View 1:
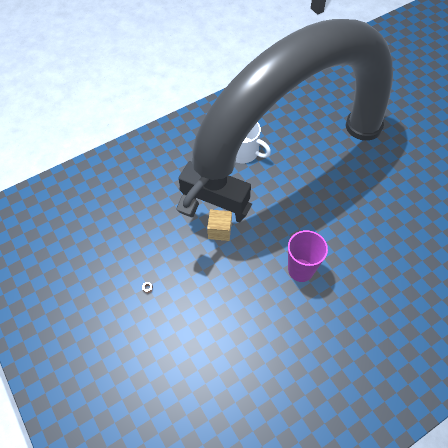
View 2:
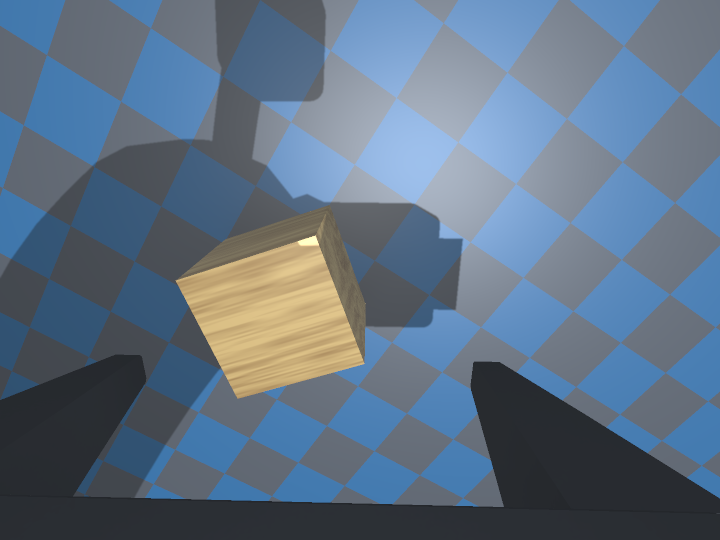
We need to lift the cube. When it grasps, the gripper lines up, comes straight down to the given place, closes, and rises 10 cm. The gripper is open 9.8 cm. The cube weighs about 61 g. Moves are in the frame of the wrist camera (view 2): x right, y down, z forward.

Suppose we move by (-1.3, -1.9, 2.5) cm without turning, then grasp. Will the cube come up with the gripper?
Yes
